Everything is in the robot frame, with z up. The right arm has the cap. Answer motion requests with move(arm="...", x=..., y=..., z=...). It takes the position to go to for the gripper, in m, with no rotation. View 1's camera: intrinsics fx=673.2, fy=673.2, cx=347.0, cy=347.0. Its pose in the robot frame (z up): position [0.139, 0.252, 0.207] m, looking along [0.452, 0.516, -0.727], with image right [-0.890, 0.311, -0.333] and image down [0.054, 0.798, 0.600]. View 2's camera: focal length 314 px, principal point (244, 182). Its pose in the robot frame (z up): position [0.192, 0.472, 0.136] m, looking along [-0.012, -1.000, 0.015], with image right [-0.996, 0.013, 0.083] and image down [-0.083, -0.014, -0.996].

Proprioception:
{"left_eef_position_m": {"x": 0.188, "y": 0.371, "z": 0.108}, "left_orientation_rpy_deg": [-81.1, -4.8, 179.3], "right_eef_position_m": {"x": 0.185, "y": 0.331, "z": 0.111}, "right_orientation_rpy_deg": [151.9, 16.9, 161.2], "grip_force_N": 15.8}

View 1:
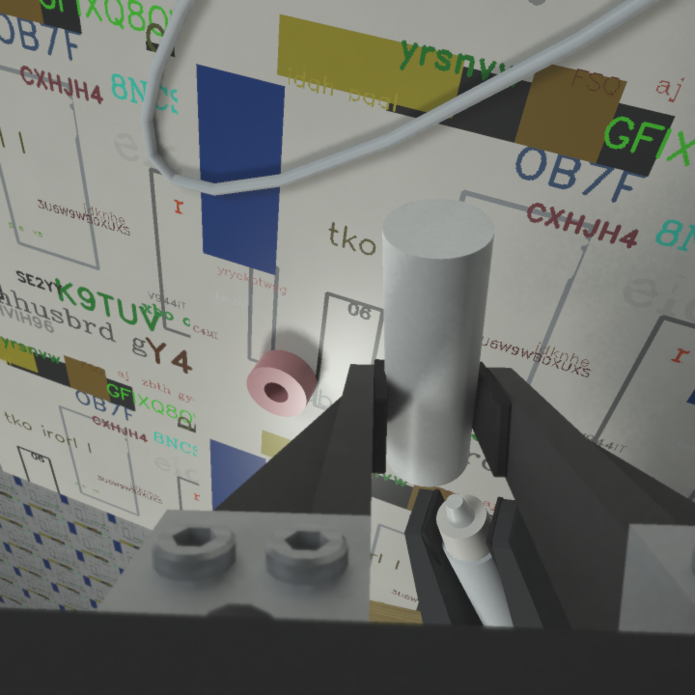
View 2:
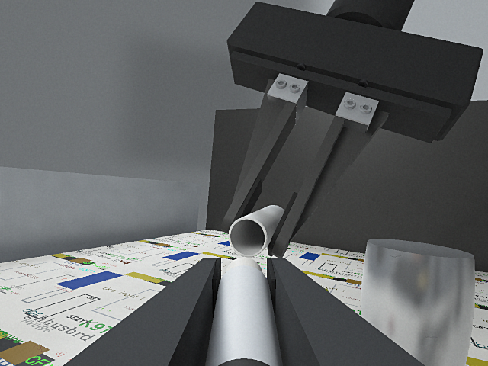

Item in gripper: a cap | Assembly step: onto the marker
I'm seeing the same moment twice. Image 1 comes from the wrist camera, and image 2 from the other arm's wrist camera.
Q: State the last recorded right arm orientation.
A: [151.9, 16.9, 161.2]
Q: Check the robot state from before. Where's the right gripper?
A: {"x": 0.185, "y": 0.331, "z": 0.111}
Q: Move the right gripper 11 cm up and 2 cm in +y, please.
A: move(arm="right", x=0.185, y=0.351, z=0.221)
